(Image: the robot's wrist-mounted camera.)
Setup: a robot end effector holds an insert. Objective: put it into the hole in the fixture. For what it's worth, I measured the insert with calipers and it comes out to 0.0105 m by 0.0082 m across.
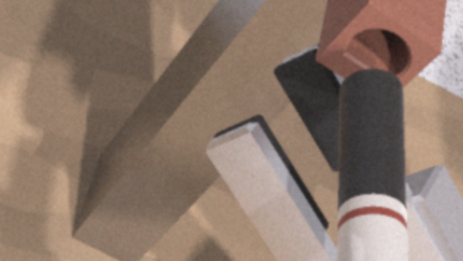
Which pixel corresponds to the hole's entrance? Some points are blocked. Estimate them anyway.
(377, 56)

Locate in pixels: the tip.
(371, 91)

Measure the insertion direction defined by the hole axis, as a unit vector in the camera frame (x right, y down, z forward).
[0.14, -0.83, 0.54]

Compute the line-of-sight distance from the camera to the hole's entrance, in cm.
17.7 cm

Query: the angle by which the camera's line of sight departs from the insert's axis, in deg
47.3

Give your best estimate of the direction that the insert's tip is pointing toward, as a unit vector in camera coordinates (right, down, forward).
[0.02, -0.88, 0.47]

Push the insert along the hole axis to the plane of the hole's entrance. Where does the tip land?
(376, 56)

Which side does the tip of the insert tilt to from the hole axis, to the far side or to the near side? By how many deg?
4.4 degrees to the near side

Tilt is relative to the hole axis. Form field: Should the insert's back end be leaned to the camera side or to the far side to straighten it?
The back end should be leaned 4.4° to the camera side.

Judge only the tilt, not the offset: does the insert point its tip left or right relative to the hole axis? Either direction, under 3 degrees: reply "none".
left

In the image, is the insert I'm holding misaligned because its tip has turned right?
No

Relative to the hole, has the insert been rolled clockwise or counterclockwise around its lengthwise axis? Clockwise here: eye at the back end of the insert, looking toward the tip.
counterclockwise

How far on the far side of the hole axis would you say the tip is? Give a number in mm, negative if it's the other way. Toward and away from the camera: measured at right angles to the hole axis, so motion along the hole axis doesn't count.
0.0
